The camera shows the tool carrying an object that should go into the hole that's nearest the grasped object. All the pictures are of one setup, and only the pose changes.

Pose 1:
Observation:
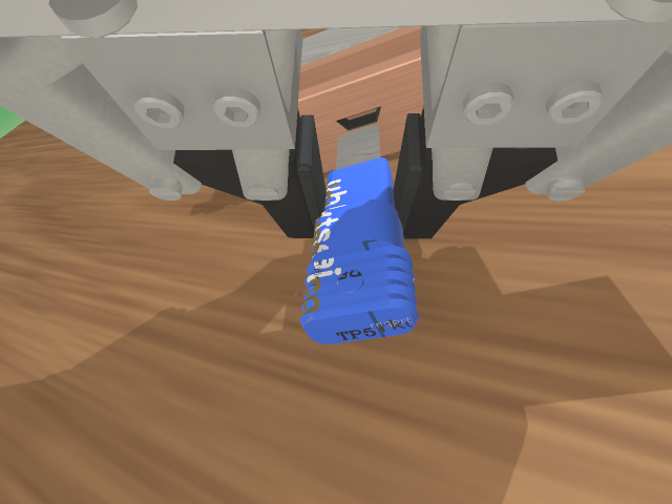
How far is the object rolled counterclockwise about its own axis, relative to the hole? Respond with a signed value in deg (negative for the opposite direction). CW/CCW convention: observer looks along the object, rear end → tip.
0.2
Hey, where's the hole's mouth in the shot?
(360, 120)

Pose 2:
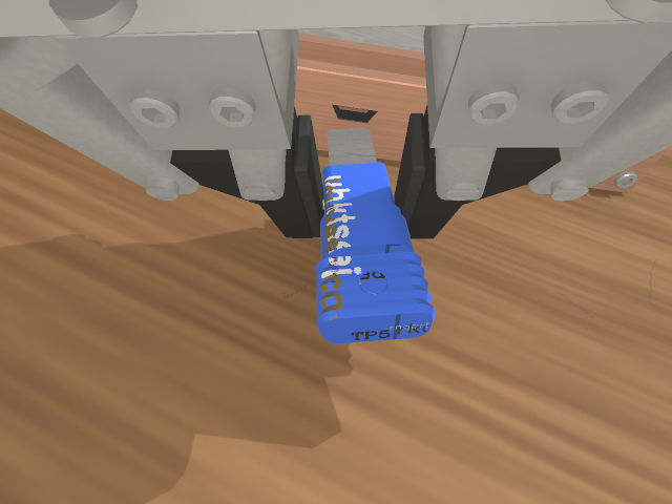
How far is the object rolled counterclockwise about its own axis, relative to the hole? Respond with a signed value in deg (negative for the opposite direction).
9.7
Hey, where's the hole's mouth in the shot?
(353, 114)
